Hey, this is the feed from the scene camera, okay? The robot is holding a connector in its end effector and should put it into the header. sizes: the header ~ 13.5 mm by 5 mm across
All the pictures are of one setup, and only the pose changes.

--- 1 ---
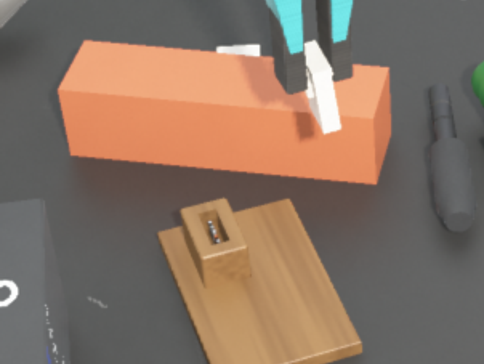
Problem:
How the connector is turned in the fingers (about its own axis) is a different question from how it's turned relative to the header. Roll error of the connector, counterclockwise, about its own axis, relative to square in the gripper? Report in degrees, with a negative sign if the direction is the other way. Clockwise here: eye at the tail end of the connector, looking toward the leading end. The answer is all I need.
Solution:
-5
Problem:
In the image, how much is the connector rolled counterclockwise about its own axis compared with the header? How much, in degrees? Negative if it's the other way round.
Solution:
-2
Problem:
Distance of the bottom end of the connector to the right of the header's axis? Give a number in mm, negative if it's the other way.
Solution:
32
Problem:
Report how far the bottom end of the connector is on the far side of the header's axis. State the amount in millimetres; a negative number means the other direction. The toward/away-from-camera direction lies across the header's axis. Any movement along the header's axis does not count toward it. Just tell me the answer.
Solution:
4
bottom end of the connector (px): (325,118)

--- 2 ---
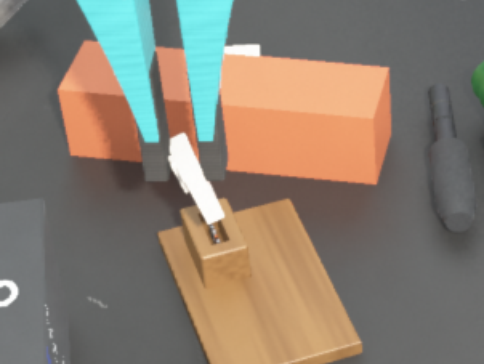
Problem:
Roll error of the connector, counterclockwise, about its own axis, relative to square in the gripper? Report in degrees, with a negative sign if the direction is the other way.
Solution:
22
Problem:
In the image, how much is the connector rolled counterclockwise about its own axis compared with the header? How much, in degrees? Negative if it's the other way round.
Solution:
0
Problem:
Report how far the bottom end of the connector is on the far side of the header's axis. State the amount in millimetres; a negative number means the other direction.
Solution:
-11
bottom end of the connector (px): (210,205)

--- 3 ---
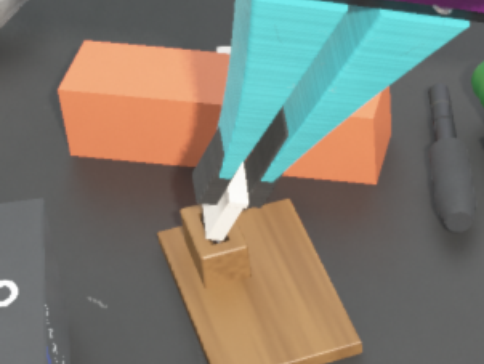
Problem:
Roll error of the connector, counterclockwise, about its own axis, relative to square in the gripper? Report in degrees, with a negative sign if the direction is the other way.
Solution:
-3
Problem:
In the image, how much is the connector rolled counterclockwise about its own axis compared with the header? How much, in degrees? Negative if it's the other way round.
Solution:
-9
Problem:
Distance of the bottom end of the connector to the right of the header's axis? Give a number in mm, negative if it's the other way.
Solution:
0
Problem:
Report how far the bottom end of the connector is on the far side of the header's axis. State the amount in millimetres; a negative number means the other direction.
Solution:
0
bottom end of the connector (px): (212,219)

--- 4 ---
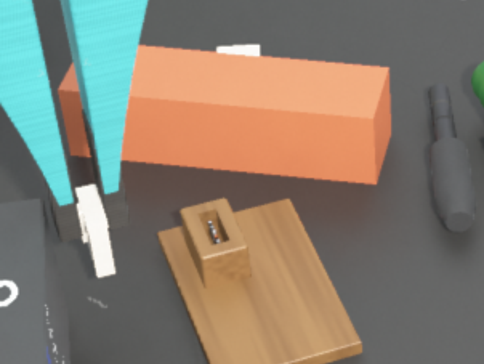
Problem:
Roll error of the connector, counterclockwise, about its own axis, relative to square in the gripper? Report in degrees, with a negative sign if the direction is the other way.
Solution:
-2
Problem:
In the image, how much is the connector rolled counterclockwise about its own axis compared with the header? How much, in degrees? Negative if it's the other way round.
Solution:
-2
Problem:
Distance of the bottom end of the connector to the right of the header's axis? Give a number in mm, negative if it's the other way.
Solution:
-30
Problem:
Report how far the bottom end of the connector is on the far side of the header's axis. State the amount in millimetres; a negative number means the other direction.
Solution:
-8
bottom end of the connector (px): (101,259)

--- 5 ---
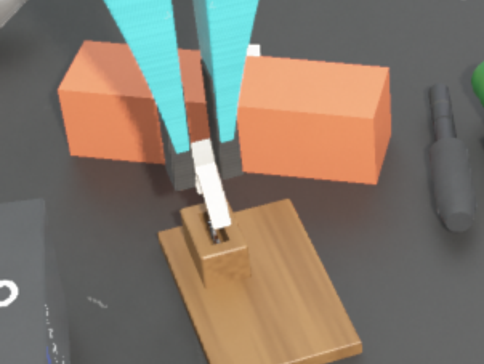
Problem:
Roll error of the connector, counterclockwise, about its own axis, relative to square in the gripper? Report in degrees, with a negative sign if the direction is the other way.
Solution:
-9
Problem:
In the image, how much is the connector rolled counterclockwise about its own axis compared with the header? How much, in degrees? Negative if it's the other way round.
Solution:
-9
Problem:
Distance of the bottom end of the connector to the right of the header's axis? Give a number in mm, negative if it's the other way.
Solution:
2
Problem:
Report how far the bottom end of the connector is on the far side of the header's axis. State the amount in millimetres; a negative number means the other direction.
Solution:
0
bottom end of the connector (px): (220,216)

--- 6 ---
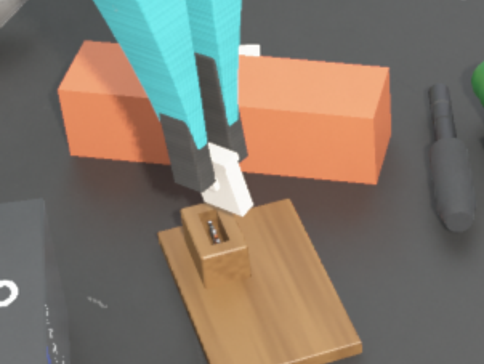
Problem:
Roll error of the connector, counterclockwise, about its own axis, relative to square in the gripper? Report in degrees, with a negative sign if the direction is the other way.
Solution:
0
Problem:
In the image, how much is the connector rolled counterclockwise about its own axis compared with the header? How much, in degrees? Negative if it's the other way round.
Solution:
34
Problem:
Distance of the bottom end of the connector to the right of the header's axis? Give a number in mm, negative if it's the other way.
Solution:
5
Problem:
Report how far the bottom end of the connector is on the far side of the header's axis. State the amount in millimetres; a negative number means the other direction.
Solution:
-2
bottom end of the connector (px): (229,204)

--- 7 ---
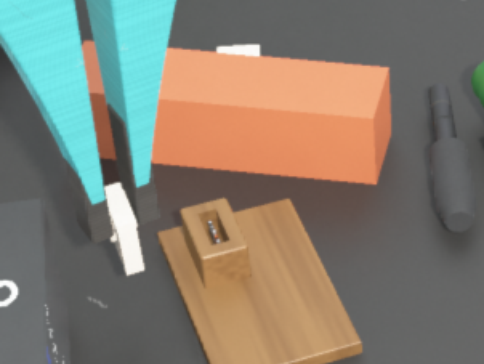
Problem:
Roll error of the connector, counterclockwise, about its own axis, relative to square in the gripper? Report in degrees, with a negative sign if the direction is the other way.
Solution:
-10
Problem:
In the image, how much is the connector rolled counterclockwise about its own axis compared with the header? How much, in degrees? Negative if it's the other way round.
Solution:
1
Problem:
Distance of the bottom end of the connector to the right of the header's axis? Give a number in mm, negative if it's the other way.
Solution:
-22
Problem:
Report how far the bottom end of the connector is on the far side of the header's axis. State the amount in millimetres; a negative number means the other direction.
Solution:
-10
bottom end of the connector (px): (128,255)
